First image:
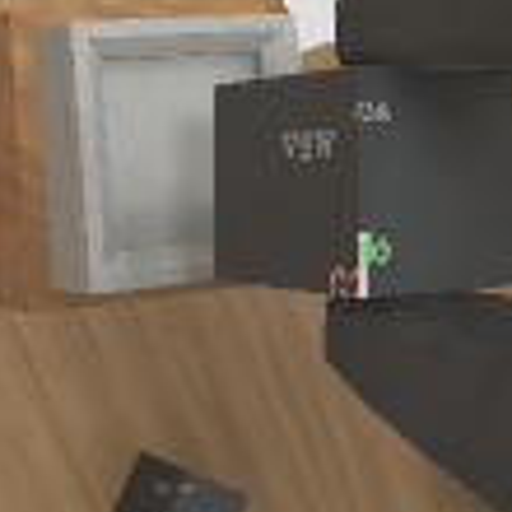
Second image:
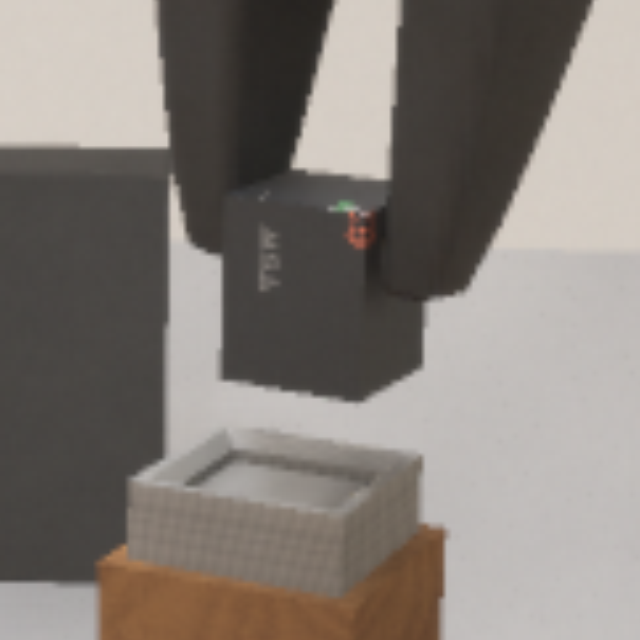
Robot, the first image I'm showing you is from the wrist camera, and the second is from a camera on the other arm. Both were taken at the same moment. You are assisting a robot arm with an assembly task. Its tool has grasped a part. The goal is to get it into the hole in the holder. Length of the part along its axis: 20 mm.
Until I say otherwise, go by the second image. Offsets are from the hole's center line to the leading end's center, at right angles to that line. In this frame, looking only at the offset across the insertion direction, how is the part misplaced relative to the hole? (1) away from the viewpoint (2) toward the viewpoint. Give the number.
1
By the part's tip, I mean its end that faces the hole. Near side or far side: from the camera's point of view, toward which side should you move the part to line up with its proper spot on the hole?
Near side
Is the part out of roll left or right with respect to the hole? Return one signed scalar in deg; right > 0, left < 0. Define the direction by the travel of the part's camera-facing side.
-4
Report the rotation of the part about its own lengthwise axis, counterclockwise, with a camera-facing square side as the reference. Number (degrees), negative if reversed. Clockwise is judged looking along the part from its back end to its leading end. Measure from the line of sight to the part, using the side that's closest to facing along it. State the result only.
-25
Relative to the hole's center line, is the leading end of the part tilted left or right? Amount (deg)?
0°
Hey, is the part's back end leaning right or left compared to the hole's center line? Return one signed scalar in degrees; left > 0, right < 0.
0
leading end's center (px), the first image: (294, 181)
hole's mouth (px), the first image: (199, 148)
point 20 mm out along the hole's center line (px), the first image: (325, 141)
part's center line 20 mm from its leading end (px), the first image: (443, 180)
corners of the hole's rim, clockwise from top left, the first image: (107, 57), (270, 48), (284, 234), (122, 253)
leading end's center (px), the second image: (322, 373)
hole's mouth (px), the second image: (277, 467)
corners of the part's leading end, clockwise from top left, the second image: (220, 379), (287, 345), (422, 367), (359, 403)
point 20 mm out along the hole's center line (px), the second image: (283, 286)
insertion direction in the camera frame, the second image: [0.01, 0.97, 0.23]
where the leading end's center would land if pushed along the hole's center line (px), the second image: (319, 463)
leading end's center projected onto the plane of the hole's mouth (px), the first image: (233, 182)
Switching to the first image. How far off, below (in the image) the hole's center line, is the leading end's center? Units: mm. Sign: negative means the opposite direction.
3.2
